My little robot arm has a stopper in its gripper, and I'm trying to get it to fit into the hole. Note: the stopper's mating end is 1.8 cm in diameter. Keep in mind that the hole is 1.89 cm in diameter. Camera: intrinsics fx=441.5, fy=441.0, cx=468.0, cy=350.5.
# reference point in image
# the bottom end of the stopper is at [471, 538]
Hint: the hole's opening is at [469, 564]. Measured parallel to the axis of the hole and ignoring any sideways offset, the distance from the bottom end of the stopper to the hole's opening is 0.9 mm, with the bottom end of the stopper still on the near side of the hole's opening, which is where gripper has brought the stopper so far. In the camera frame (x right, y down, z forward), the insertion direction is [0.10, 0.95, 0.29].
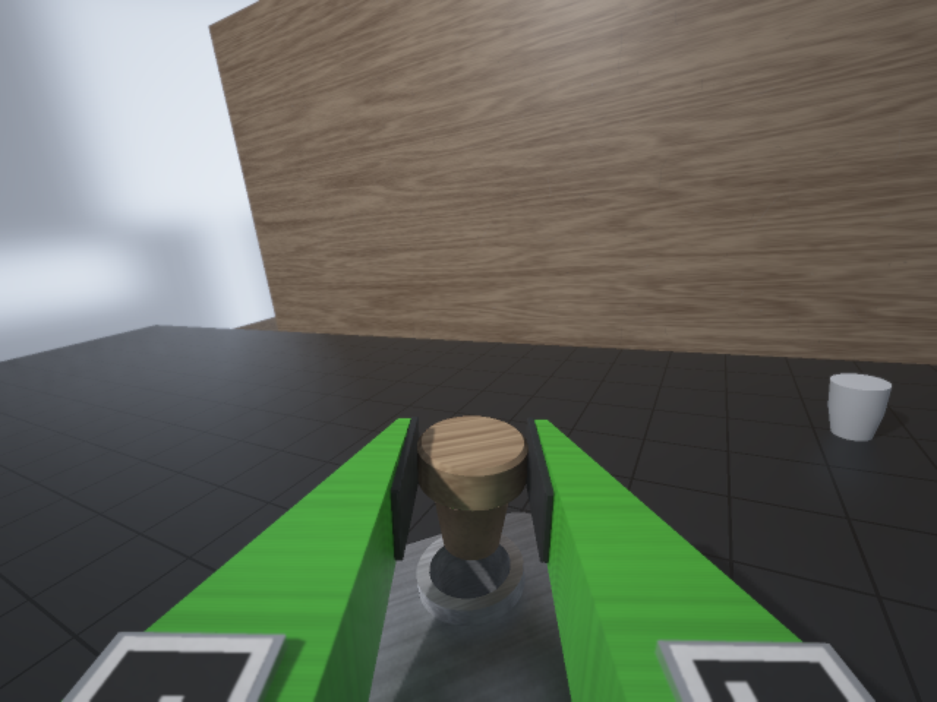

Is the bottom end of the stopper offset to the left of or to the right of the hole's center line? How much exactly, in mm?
Right, 1.1 mm

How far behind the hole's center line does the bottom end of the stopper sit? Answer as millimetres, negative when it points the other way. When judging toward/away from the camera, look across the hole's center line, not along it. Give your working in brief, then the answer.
Leading end at [471, 538], hole at [469, 564]
Gap along the axis ≈ 0.9 mm
Pushed straight in, it lands at [471, 541]
Its miss has a component of 22.8 px away from the viewer
Scale that way ≈ 3.03 px/mm
Offset = 22.8 / 3.03 = 7.5 mm
Answer: +7.5

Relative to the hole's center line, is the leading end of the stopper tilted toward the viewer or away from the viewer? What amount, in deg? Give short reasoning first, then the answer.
If it were straight, the stopper would be seen about 50° from end-on
It's seen about 48° from end-on
Its rear end leans 50 - 48 = 2° toward the viewer, so its leading end points away from the viewer
Answer: Away, 2 degrees

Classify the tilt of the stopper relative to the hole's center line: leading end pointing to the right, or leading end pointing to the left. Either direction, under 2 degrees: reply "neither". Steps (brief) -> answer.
Leading end at [471, 538]
20 mm back along its center line: [472, 469]
If it were straight, that would be at [463, 467]
The difference has a component of 8.9 px to the right
At about 4.29 px/mm, that's 8.9 / 4.29 = 2.1 mm
Its rear end leans asin(2.1 / 20) = 6° that way, so its leading end points to the left
Answer: Left

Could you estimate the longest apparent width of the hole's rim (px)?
82 px

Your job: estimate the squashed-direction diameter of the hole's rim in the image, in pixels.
61 px

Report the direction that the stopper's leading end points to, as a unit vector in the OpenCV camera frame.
[-0.01, 0.95, 0.32]

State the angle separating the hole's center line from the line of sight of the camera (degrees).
47 degrees

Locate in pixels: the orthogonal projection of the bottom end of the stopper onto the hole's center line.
[469, 561]
